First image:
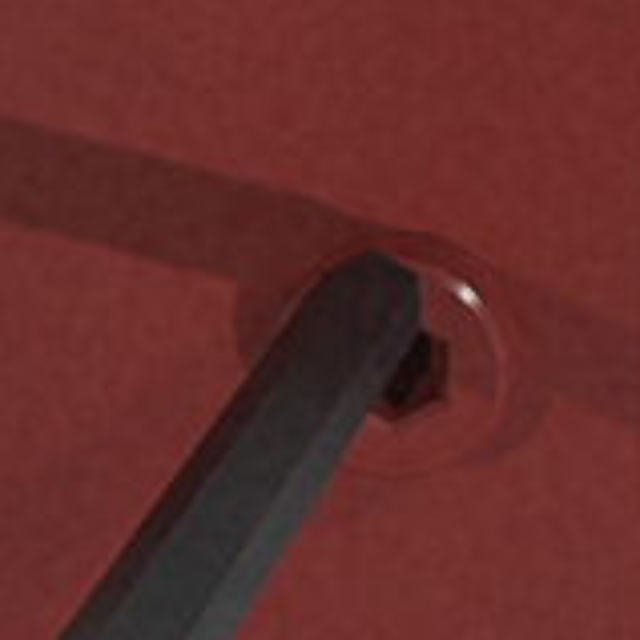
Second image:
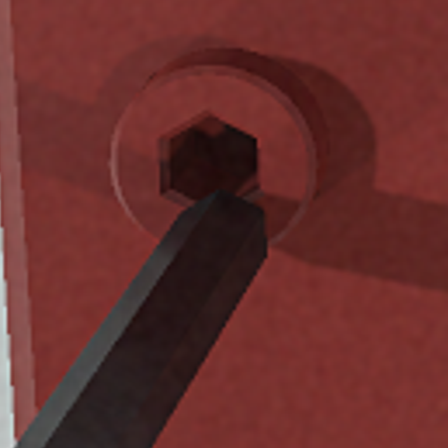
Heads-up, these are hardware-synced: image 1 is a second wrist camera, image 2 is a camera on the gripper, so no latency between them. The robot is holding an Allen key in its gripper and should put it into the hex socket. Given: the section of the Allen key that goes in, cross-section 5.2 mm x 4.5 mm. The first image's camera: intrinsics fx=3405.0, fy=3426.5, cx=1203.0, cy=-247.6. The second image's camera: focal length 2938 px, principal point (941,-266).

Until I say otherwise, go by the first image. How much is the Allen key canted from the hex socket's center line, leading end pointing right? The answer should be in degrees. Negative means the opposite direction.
-1
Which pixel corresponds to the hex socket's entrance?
(387,372)
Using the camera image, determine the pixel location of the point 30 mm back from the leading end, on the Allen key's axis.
(185,578)
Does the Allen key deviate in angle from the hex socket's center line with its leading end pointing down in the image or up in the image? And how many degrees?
Down, 1°
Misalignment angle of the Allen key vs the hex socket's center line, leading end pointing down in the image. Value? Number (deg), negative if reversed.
1
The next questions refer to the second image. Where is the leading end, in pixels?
(225,231)
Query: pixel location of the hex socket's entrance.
(212,166)
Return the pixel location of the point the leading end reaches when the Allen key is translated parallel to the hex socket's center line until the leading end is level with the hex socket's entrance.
(226,230)
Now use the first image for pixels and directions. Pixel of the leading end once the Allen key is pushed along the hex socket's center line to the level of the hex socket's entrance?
(373,297)
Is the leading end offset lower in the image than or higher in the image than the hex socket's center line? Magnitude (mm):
Higher, 4 mm
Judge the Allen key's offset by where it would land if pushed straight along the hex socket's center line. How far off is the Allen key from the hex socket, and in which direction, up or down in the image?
4 mm up
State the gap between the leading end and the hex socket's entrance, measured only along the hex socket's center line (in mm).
0 mm
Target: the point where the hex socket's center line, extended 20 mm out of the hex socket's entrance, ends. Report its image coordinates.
(269,563)
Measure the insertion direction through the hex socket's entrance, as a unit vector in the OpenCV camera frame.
[0.01, -0.21, 0.98]
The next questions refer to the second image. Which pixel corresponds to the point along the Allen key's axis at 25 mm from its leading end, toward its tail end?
(97,428)
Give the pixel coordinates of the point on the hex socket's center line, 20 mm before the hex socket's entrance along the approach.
(114,300)
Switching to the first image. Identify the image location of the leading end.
(372,299)
